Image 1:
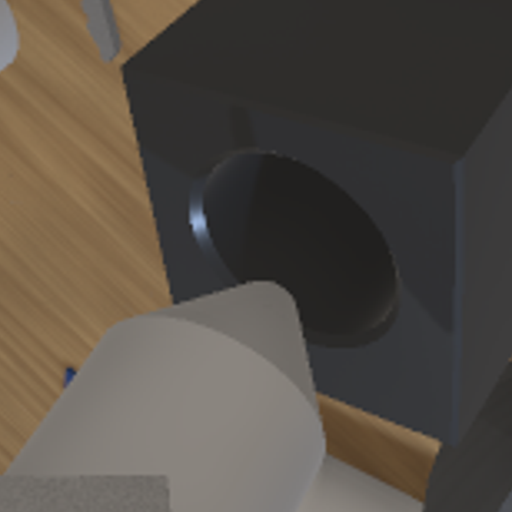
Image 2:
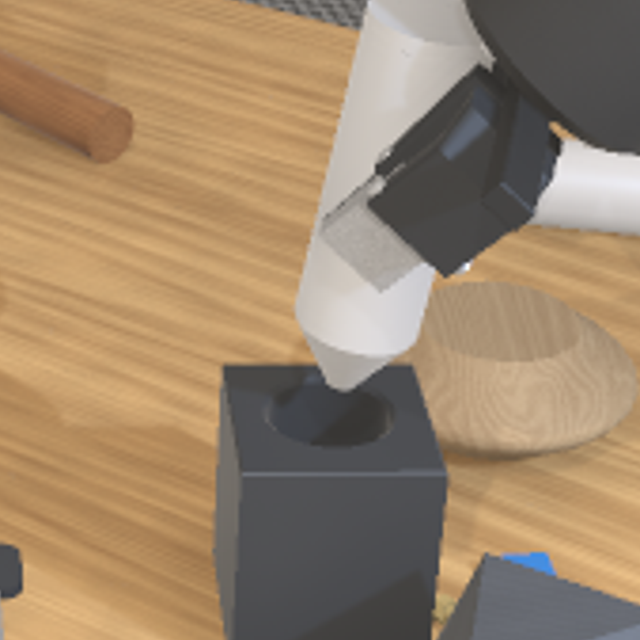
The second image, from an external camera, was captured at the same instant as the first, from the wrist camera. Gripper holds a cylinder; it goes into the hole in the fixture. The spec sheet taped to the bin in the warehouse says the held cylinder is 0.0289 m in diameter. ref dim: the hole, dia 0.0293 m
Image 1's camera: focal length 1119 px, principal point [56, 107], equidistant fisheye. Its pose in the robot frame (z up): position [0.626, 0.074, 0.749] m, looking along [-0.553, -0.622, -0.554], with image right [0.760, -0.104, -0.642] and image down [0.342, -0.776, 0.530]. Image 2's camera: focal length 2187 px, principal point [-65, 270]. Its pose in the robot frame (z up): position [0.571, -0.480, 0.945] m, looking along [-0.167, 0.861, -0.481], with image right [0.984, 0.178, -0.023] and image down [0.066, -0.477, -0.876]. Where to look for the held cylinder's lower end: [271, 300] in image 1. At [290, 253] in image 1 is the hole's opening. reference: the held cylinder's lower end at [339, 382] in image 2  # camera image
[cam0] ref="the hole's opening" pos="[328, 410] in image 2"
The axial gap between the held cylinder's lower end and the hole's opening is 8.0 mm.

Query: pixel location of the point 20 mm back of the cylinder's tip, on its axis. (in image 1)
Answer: [197, 423]
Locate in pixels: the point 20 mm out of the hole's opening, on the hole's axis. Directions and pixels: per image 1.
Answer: [201, 357]
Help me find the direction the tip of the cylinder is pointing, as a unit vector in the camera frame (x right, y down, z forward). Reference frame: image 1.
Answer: [0.52, -0.59, 0.62]
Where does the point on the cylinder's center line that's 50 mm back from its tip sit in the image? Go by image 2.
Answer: [387, 198]
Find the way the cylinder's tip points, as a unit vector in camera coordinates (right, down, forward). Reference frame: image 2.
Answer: [-0.12, 0.85, 0.52]
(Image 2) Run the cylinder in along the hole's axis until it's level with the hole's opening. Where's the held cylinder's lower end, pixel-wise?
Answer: [337, 411]
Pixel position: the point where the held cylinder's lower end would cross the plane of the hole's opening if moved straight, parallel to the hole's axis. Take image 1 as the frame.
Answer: [305, 259]
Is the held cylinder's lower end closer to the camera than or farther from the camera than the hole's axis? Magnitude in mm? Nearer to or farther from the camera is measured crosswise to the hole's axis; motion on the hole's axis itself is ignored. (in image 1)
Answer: closer, 1.0 mm
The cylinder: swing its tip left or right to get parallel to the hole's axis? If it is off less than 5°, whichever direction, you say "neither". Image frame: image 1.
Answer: right
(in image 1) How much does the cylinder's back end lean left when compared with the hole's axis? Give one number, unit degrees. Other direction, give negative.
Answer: -8
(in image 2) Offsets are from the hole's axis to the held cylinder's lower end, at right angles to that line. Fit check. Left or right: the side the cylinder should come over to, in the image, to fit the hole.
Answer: Left
